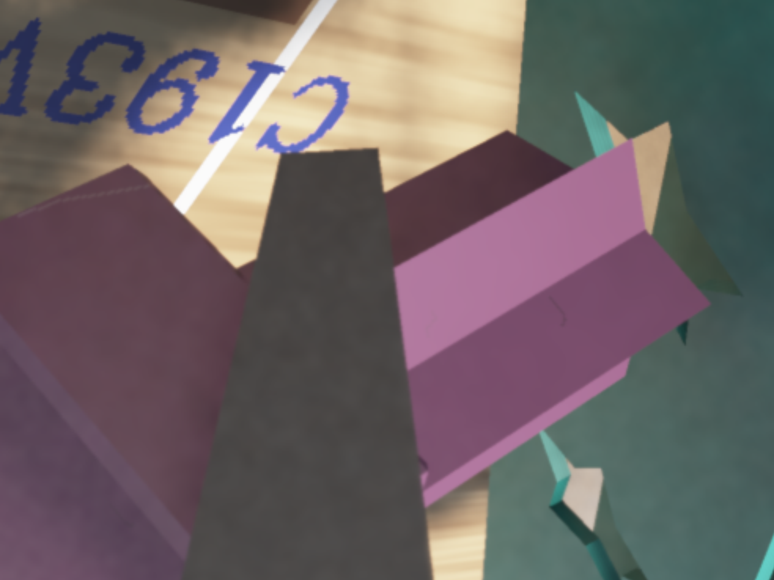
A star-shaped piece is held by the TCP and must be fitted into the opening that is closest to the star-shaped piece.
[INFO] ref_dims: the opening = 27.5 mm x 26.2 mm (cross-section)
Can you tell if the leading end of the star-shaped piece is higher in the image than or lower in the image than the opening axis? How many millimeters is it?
0 mm

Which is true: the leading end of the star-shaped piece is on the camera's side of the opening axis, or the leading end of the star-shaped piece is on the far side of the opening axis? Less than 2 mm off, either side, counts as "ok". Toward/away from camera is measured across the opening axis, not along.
ok

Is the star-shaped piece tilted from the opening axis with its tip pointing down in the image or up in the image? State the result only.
Up

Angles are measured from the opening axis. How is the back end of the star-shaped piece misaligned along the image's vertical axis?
Tilted down

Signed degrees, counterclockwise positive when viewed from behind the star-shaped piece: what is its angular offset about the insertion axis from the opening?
+1.5

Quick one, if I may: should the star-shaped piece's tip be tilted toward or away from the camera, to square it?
Toward

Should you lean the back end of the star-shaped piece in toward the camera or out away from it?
away
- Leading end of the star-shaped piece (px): (593, 244)
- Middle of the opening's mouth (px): (649, 216)
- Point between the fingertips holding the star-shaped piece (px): (358, 308)
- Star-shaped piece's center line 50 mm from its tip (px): (161, 498)
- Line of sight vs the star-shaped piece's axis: 51.3°
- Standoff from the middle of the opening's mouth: 6 mm
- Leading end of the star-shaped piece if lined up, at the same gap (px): (593, 243)
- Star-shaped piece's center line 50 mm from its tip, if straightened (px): (108, 481)
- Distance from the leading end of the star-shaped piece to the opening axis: 0 mm
